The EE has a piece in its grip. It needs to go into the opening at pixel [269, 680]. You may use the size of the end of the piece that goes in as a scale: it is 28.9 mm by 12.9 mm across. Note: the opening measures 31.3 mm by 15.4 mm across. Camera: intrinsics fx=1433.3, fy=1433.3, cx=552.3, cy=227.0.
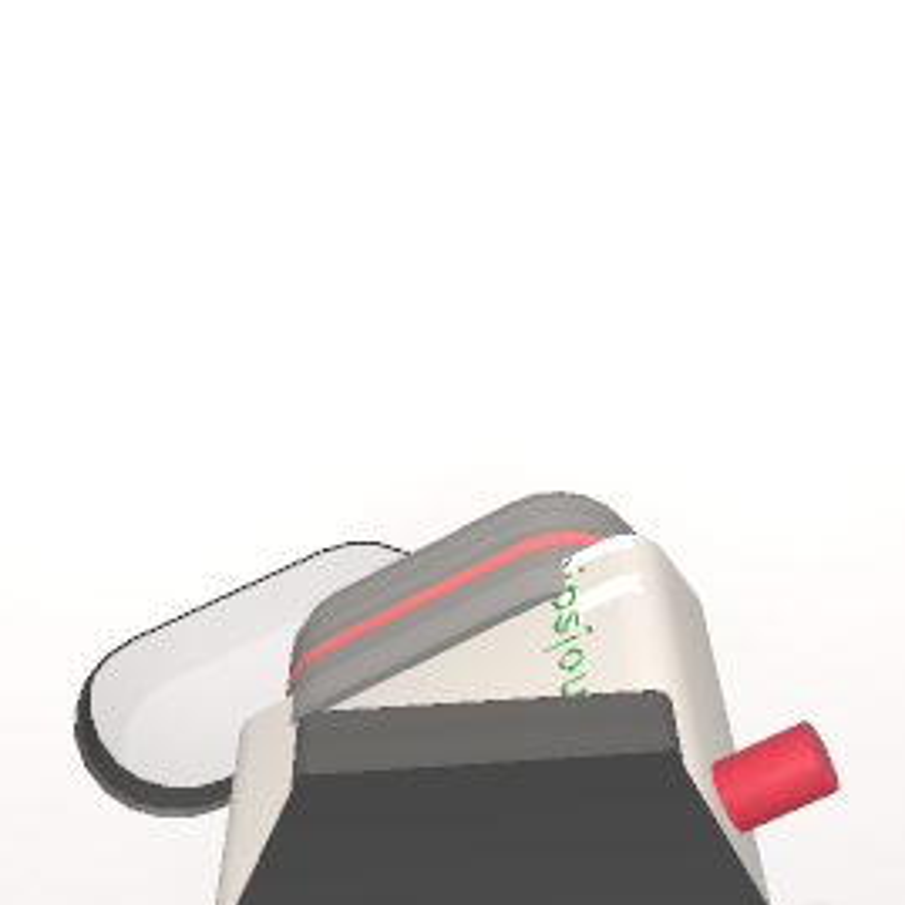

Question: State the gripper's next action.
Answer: Tilt the piece's rear end 22° closer to the camera, pivoting on its tip. Turn it 8° clockwise, as seen from its rear end. Move the piece 14.9 mm left and 10.2 mm farther from the camera. Then push it straight in.
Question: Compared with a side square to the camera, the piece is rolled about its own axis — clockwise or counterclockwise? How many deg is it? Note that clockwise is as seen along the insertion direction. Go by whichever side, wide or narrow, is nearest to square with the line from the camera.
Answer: counterclockwise, 31°
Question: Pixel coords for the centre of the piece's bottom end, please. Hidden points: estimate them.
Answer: (465, 598)
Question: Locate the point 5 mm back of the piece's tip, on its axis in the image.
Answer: (467, 647)
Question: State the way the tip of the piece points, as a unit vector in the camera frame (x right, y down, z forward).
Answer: [-0.08, -0.49, 0.87]
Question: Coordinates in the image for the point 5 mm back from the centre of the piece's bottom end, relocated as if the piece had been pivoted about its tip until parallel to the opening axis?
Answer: (469, 625)
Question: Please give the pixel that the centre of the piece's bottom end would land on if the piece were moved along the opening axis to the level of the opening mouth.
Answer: (461, 563)
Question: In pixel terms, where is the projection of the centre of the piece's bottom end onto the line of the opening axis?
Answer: (261, 723)
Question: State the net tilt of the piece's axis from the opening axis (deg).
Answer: 22°
